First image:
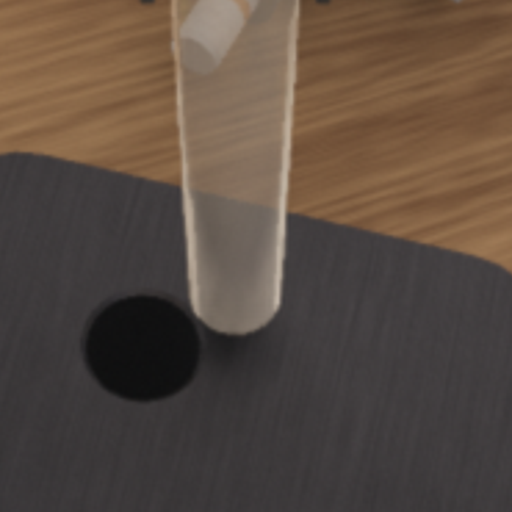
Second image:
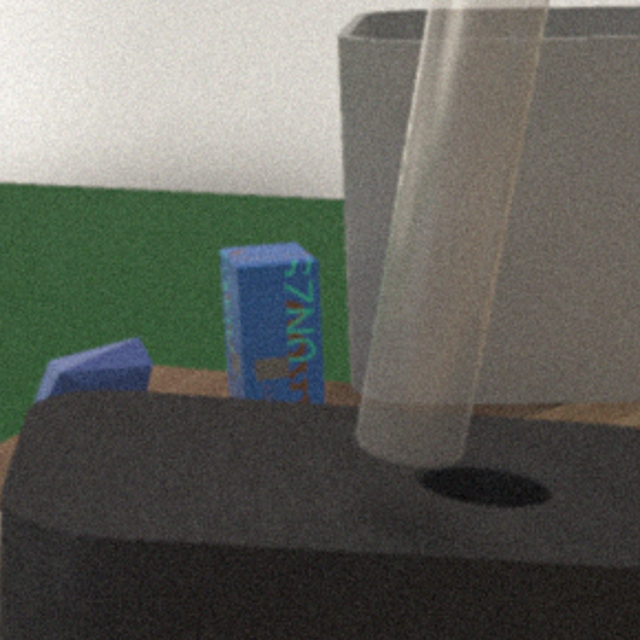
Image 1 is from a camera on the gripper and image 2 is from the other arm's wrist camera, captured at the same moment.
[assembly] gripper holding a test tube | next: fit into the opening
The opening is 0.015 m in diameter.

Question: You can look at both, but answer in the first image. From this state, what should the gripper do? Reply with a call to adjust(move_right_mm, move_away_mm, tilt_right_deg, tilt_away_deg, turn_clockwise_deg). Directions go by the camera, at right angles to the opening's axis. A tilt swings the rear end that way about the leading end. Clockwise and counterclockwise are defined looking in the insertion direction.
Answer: adjust(-11.3, -5.6, 4, 0, 0)
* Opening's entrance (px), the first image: (143, 344)
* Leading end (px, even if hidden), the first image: (235, 296)
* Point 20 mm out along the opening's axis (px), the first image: (145, 272)
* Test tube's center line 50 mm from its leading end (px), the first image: (235, 55)
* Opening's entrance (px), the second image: (486, 482)
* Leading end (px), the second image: (408, 451)
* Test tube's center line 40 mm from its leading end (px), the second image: (476, 74)
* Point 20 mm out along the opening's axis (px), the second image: (507, 310)
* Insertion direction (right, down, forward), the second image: [-0.11, 0.94, 0.32]
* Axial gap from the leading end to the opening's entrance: 5.3 mm
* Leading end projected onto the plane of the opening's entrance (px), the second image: (403, 498)
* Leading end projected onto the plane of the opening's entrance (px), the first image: (232, 314)
